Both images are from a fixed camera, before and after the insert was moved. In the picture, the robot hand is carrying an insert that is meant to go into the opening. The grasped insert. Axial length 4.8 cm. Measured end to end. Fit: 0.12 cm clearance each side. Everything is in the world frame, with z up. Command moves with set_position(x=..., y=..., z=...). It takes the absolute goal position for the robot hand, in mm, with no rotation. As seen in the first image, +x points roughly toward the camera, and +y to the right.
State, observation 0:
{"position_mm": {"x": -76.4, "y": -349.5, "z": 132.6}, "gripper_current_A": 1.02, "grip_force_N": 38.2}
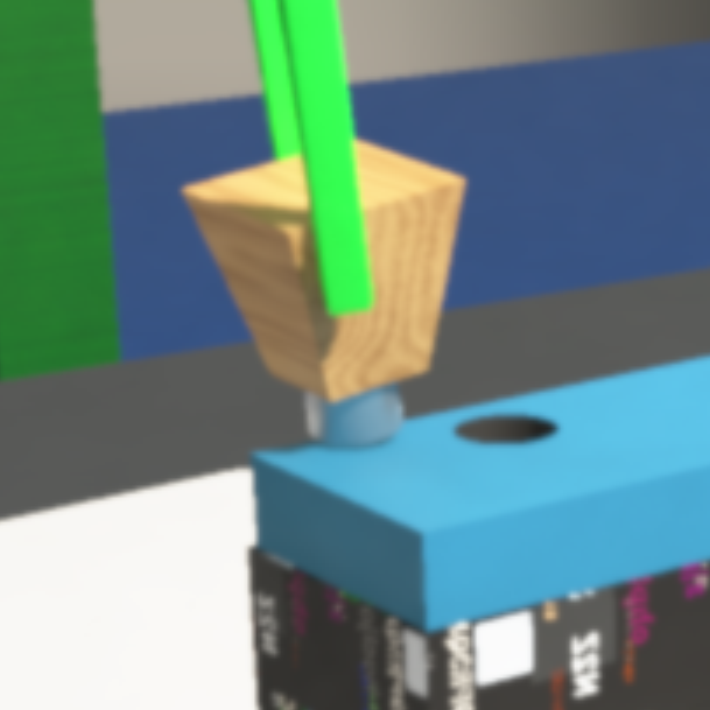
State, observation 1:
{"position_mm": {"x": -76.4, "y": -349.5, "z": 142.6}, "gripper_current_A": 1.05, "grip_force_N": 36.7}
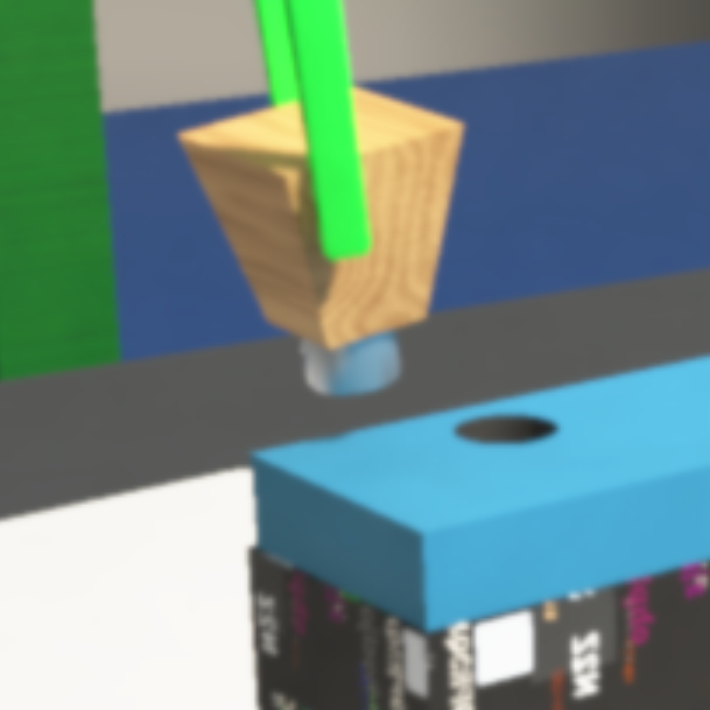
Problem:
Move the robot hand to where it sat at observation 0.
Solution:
set_position(x=-76.4, y=-349.5, z=132.6)
